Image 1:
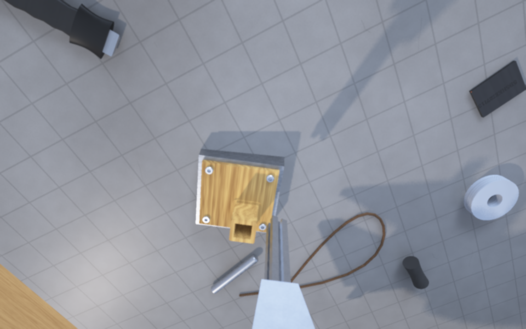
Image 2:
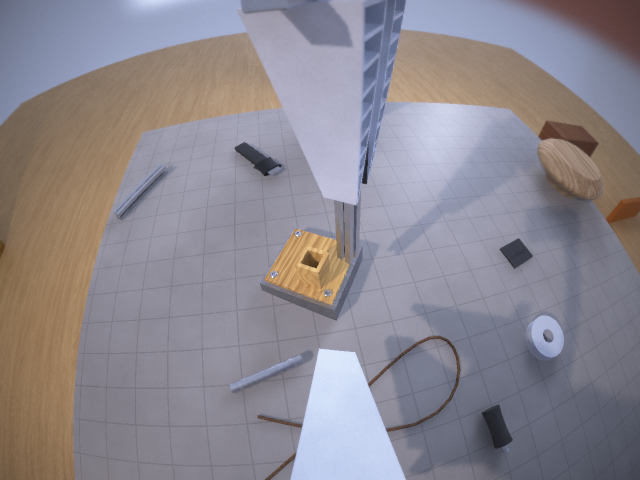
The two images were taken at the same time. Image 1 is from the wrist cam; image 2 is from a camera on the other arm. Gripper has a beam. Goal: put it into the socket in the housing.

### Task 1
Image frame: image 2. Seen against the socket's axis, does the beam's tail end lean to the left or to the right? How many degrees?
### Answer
0 degrees

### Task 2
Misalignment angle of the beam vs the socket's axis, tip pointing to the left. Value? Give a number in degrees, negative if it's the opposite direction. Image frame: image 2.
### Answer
0

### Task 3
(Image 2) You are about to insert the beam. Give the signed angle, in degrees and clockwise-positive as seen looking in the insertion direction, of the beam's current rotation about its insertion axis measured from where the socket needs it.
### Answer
+16°

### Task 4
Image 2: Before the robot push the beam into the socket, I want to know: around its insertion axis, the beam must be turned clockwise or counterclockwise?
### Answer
Counterclockwise

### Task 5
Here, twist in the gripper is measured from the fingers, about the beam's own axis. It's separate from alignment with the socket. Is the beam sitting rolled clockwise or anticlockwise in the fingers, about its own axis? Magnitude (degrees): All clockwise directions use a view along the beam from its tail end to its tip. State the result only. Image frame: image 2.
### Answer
Clockwise, 16 degrees

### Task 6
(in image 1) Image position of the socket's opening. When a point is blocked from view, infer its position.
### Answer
(242, 231)

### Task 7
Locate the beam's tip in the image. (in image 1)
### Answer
(276, 223)

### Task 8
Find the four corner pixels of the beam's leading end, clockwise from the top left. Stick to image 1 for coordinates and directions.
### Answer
(272, 215), (287, 220), (280, 232), (266, 226)

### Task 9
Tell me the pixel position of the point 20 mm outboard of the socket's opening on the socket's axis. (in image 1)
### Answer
(239, 252)

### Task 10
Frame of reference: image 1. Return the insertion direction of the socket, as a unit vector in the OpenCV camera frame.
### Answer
[0.04, -0.41, 0.91]

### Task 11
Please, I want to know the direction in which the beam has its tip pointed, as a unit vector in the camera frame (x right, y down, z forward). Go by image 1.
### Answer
[0.04, -0.41, 0.91]

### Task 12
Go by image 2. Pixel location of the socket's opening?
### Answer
(311, 258)

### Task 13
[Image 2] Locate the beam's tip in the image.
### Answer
(347, 255)

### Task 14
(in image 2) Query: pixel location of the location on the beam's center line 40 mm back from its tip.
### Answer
(347, 212)

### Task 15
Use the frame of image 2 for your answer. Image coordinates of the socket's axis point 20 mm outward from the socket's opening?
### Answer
(308, 239)

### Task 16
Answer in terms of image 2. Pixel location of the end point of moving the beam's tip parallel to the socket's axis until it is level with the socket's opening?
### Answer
(347, 255)

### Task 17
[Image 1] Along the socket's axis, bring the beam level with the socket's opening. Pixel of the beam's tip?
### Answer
(276, 223)
